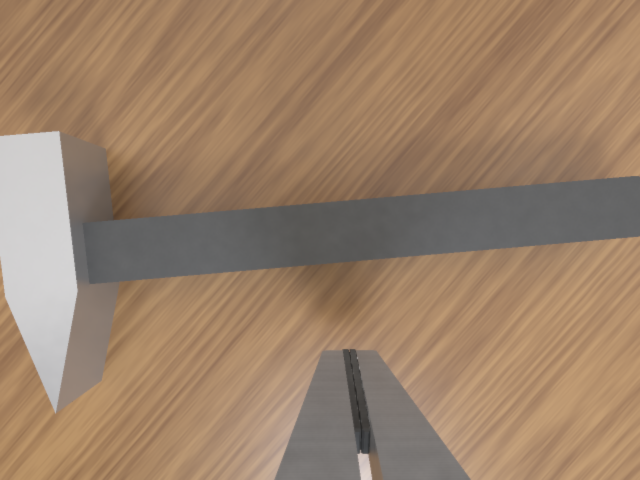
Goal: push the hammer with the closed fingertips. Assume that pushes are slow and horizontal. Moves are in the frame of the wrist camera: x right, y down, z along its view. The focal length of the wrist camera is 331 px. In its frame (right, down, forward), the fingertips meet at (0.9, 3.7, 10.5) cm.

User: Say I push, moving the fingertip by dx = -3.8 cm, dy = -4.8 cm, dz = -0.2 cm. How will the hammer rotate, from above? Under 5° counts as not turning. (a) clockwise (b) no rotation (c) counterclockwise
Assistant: c

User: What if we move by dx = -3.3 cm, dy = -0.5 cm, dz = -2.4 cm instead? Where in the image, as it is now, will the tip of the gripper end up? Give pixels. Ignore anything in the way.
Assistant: (220, 371)

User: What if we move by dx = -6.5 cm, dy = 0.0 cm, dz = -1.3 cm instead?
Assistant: (117, 374)

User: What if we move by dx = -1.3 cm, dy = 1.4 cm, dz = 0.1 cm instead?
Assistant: (307, 401)
